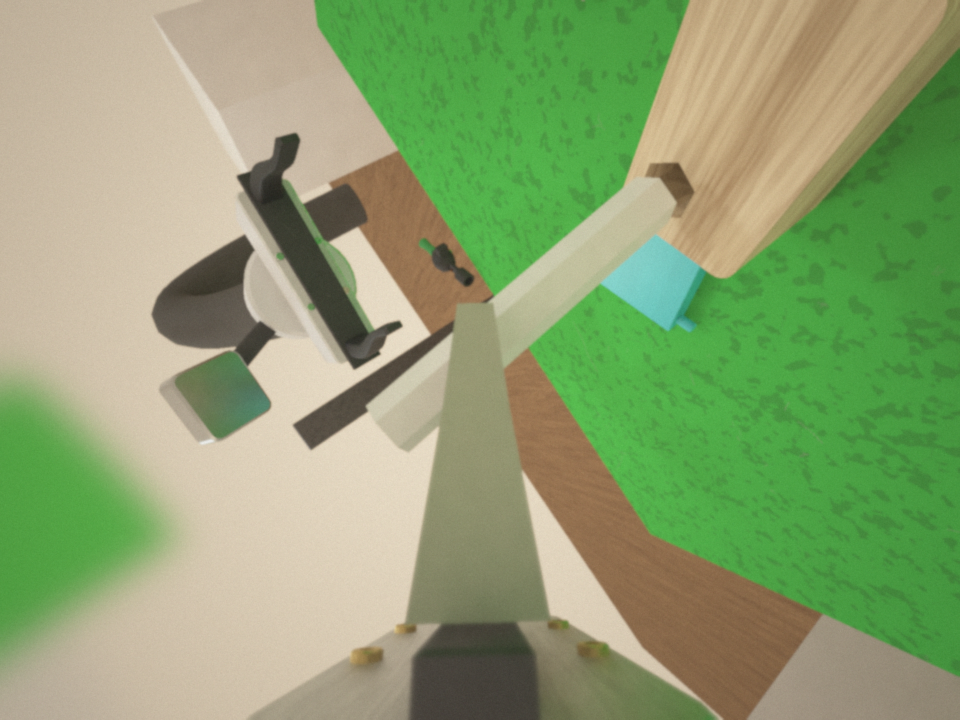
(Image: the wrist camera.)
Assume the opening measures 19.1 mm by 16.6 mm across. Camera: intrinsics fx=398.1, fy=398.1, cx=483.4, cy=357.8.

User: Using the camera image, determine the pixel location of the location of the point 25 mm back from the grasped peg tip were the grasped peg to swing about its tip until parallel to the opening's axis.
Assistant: (592, 239)

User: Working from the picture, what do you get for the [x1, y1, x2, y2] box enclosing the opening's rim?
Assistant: [640, 162, 693, 217]

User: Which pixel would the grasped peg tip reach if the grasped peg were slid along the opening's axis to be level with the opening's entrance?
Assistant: (671, 187)

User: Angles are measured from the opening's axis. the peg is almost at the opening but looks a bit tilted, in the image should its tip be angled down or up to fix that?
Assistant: its tip should be angled down.

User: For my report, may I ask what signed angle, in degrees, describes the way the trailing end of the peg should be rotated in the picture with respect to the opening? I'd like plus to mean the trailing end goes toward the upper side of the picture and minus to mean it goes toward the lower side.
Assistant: +6.9°

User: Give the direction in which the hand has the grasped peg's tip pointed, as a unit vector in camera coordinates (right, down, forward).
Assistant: [0.75, -0.65, 0.14]

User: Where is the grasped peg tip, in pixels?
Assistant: (652, 200)

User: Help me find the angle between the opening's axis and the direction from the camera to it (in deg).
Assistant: 41.5

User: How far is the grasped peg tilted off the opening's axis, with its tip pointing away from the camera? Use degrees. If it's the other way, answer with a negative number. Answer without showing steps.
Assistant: -8.1

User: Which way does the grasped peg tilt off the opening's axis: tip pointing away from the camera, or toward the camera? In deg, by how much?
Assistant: 8.1° toward

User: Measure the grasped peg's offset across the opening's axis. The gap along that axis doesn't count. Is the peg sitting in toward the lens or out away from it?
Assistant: in

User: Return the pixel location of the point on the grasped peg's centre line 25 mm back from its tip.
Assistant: (591, 252)
